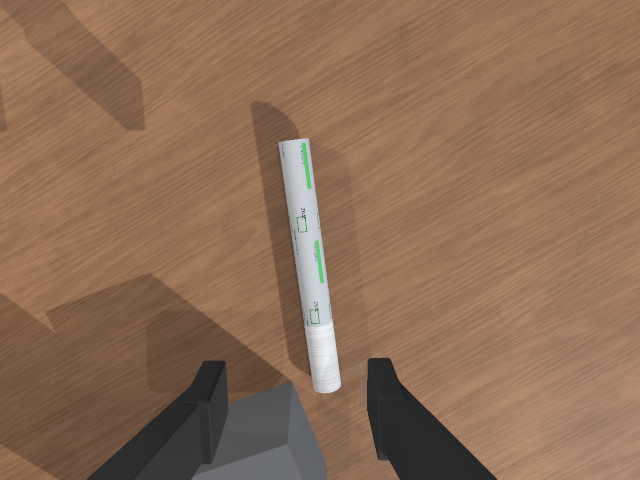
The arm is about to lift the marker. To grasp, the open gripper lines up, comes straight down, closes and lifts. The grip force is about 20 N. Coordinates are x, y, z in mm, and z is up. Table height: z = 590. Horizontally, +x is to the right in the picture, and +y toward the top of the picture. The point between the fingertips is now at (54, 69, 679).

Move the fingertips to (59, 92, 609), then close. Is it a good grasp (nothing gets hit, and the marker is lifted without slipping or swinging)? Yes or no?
No

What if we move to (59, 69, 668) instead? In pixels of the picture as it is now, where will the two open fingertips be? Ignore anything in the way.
(244, 374) and (376, 371)

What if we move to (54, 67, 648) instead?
(239, 356) and (358, 354)
